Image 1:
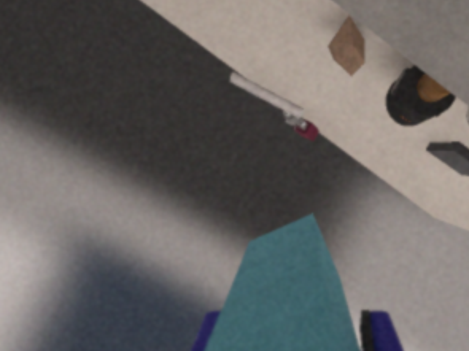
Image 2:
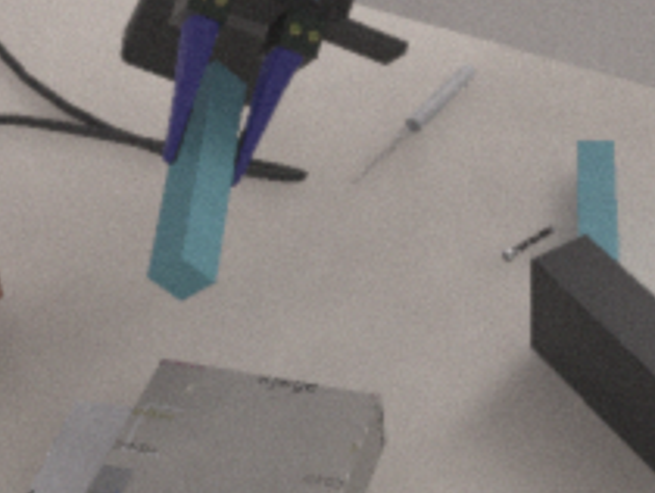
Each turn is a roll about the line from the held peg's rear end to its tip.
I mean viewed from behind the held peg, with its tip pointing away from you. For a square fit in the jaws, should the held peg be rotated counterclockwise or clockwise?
Clockwise
